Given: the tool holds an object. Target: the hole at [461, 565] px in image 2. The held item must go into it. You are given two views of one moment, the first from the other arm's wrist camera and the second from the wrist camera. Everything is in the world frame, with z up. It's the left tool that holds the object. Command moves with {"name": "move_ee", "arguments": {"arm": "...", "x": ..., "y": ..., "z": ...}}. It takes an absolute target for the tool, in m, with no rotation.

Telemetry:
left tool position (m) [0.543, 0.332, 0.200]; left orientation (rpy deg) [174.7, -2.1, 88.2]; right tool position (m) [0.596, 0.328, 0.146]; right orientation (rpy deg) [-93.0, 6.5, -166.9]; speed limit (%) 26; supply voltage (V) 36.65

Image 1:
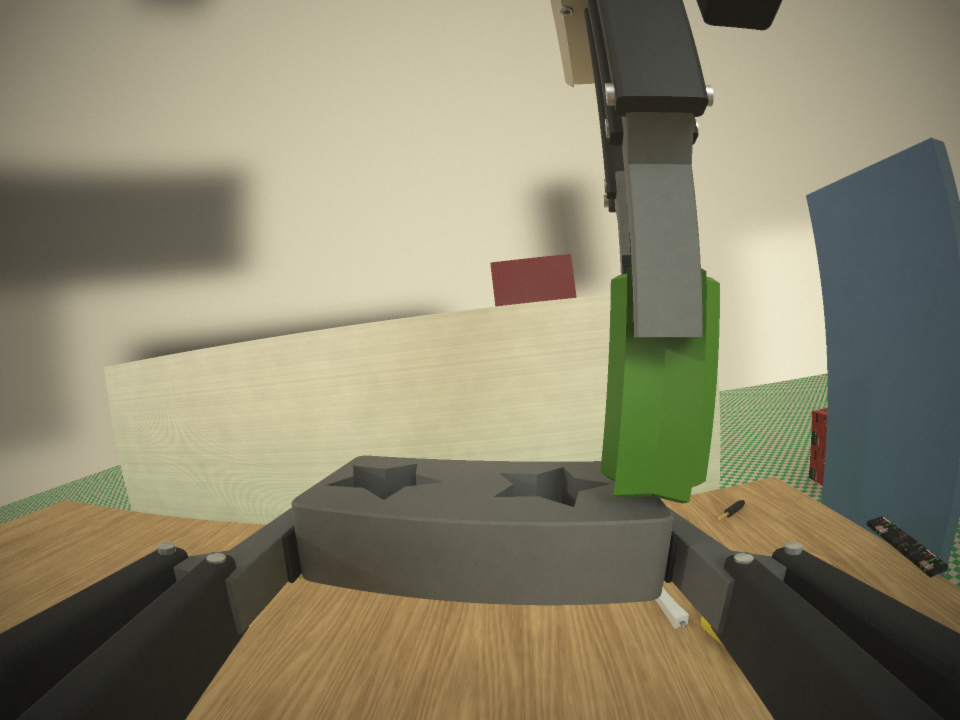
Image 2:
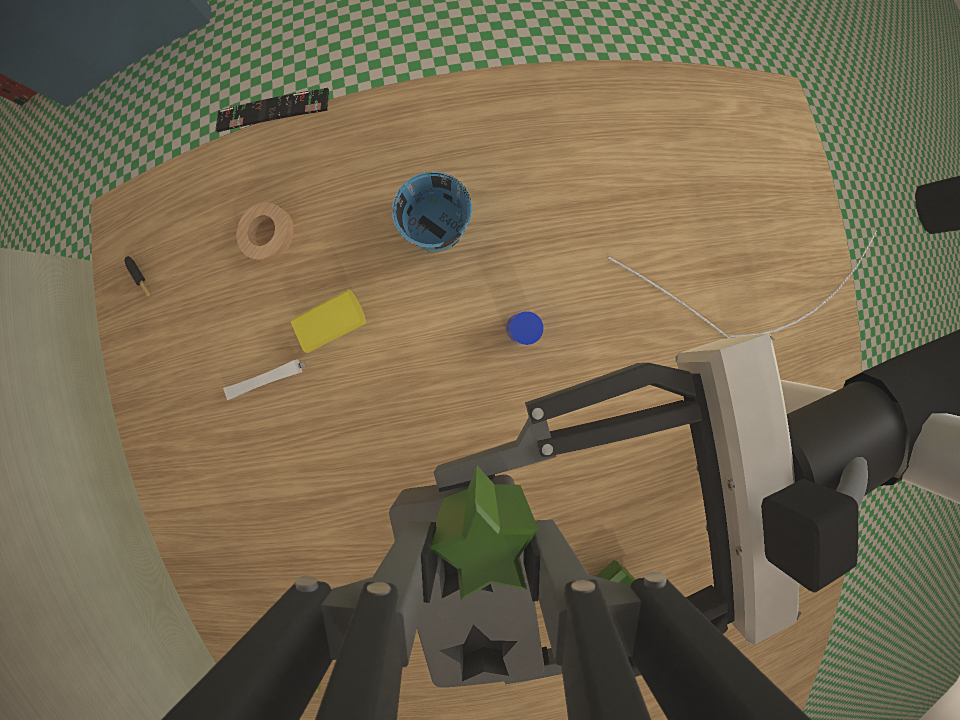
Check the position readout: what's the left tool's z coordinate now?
0.200 m
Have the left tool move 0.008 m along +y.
{"name": "move_ee", "arguments": {"arm": "left", "x": 0.543, "y": 0.340, "z": 0.200}}
